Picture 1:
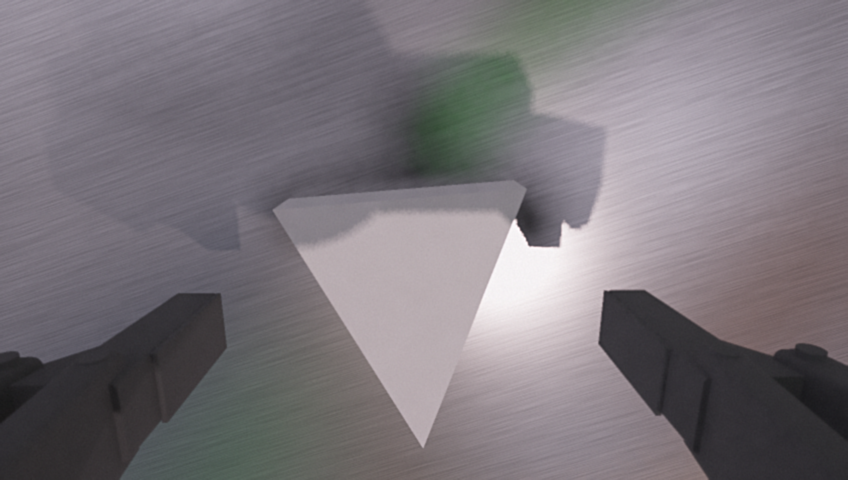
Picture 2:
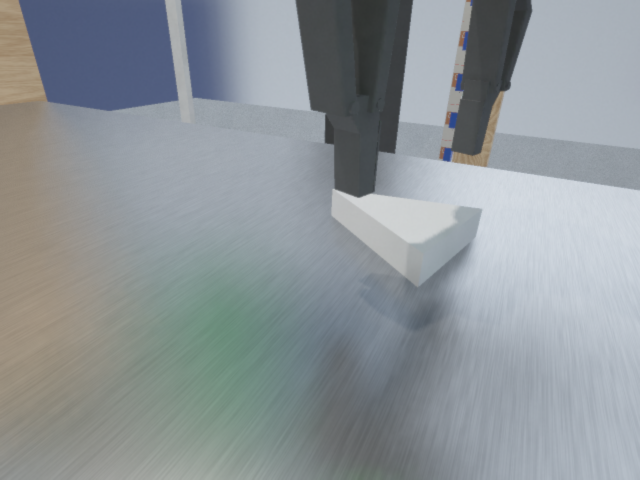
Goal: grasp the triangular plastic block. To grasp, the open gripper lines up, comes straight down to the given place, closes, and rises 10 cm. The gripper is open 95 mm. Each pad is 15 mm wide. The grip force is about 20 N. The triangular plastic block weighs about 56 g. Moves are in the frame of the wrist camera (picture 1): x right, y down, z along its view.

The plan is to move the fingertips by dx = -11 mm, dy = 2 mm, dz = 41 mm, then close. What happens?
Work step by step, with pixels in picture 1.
Open fingertips: (241, 306) and (523, 304)
Their height above the table: 8 mm
Way in: clear.
The fingers overlap it by 11 mm from their tips.
Width at the pads: 47 mm
Once gripped, the pads press on it about 25° from head-on.
Weight: about 56 g
Center of mass: (408, 280), 9 mm horizontally from the middle of where it's gripped
The pads can hold that.
Answer: It's held firmly, and lifts cleanly.

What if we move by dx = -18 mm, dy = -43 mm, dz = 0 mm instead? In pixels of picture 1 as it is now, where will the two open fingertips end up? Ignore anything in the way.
(153, 151) and (530, 150)

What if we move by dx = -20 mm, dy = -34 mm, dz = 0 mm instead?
(144, 184) and (521, 183)

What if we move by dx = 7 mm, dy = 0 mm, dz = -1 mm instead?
(251, 321) and (630, 318)

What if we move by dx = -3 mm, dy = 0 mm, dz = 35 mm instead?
(260, 302) and (551, 300)

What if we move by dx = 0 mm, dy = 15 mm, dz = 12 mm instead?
(242, 369) and (584, 365)

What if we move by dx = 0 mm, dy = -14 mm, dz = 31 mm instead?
(264, 260) and (565, 258)
